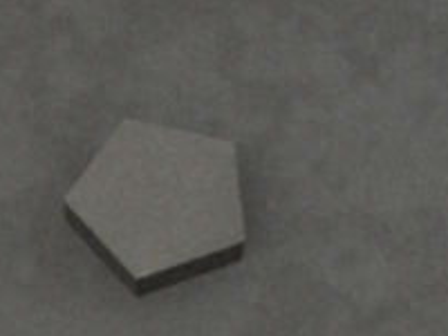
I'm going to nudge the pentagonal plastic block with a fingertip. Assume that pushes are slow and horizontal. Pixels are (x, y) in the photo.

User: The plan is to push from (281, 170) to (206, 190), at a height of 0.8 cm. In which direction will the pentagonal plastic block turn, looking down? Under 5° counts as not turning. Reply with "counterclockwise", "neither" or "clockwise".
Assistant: neither

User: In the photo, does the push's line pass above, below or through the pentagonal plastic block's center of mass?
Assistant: Through it

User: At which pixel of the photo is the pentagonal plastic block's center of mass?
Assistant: (160, 205)

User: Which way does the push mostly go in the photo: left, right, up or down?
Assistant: left
